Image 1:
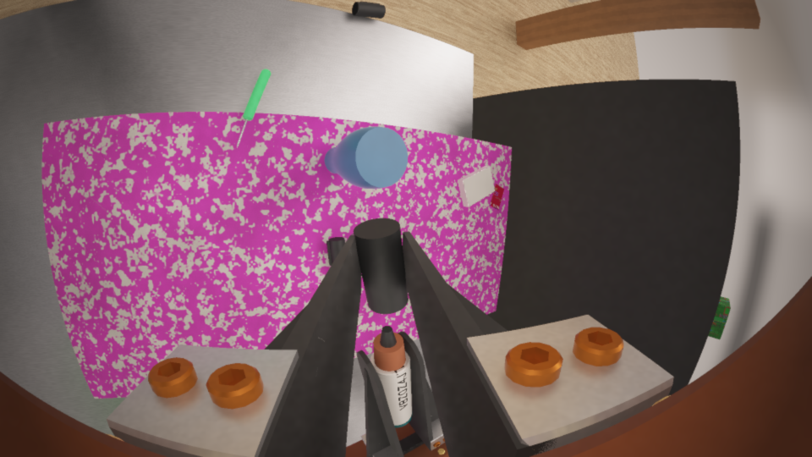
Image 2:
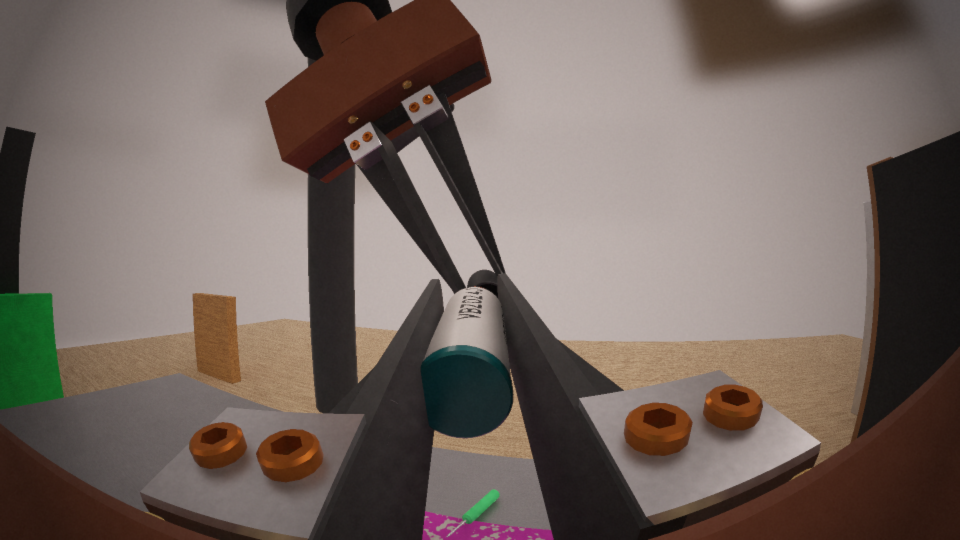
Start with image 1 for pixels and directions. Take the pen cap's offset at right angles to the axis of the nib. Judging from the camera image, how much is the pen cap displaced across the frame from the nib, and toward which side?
1.5 mm toward the right

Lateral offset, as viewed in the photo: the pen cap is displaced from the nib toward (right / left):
Right

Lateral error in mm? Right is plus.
1.5 mm

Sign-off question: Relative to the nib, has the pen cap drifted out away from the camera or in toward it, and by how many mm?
Out away from the camera, 5.8 mm

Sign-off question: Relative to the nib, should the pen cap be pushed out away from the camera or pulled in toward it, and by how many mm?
In toward the camera, 5.8 mm

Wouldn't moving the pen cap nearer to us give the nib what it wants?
Yes

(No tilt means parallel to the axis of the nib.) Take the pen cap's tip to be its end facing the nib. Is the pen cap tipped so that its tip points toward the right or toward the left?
Its tip points toward the right.

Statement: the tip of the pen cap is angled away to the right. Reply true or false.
true
